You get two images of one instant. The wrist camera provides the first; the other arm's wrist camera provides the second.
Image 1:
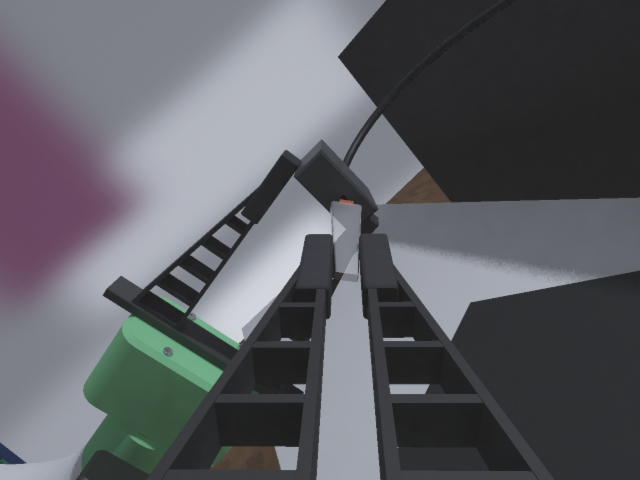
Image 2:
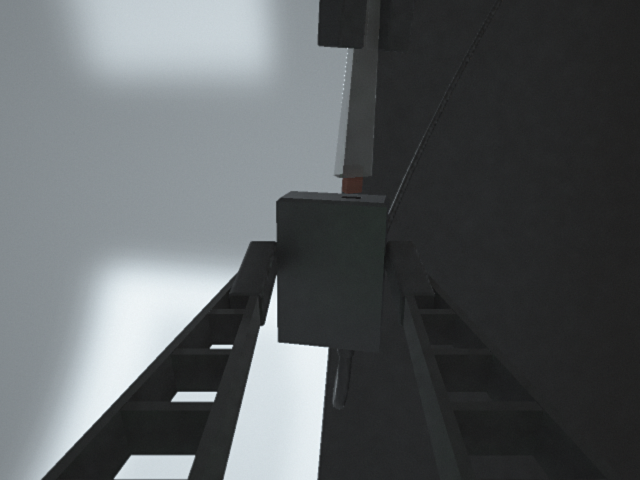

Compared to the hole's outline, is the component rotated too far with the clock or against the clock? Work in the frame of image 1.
against
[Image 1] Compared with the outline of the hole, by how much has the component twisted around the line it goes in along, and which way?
Anticlockwise, 38°.
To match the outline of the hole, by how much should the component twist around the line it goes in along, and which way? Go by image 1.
Clockwise, 38°.
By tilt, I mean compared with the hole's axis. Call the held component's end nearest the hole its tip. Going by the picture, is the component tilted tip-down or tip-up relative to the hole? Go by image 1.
tip-up
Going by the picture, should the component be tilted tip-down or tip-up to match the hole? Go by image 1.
tip-down
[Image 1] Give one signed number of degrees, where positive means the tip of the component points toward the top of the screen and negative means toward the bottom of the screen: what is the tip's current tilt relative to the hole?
7
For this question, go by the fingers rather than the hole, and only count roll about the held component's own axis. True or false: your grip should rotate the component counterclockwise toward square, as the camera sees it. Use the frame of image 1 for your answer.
True
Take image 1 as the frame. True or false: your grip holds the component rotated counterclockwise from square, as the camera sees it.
False
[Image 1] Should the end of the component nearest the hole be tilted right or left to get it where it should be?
left
